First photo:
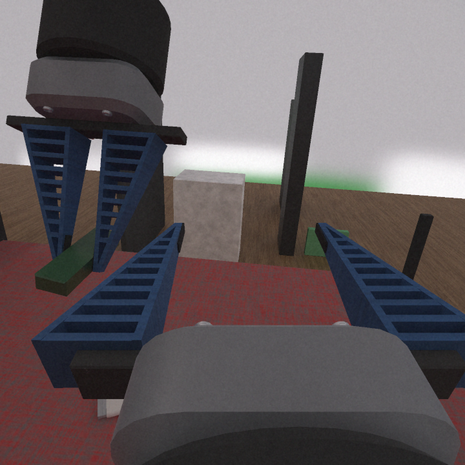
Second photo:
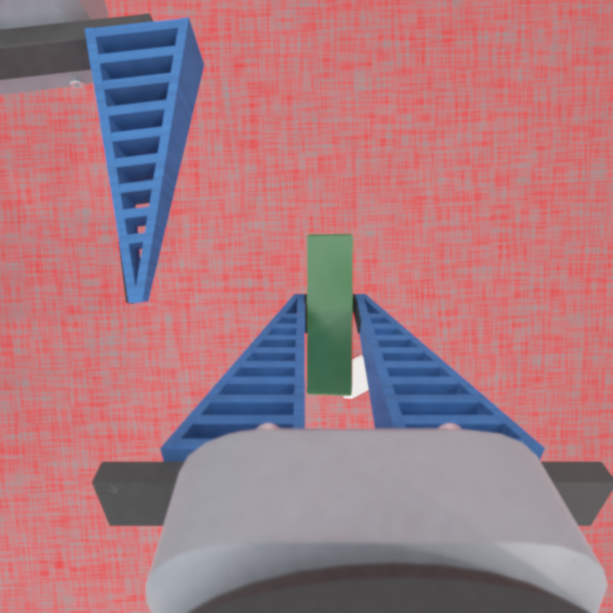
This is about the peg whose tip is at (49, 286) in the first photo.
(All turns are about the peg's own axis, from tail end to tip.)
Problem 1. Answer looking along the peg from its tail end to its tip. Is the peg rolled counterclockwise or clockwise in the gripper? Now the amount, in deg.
Counterclockwise, 9°
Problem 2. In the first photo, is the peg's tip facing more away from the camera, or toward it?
Toward
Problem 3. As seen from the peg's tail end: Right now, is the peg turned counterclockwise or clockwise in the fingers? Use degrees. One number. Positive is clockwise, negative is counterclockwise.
-9
